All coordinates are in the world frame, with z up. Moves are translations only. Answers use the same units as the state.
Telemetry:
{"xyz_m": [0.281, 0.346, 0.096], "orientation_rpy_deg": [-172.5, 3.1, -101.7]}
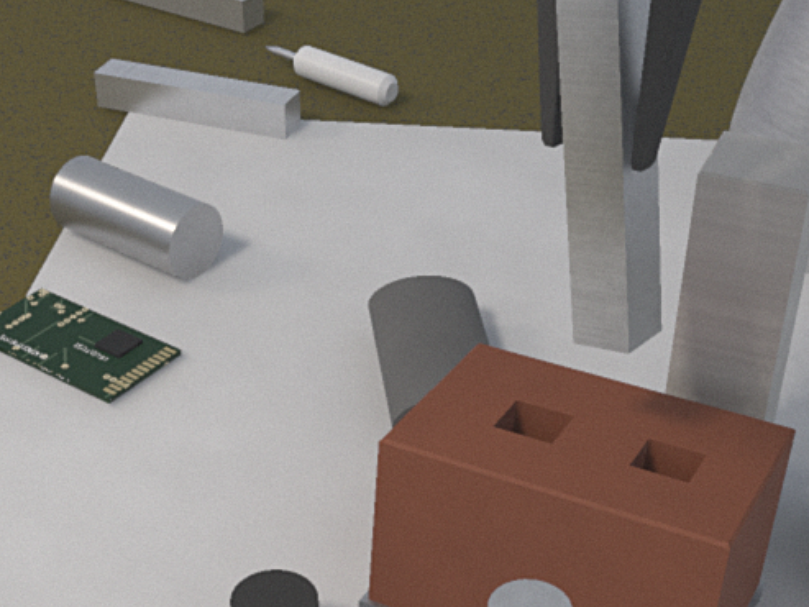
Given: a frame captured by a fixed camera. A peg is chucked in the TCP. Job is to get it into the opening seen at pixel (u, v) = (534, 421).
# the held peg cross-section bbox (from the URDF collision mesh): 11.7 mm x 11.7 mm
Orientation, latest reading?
[-172.5, 3.1, -101.7]
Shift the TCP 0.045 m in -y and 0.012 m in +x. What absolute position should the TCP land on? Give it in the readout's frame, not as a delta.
[0.293, 0.301, 0.096]
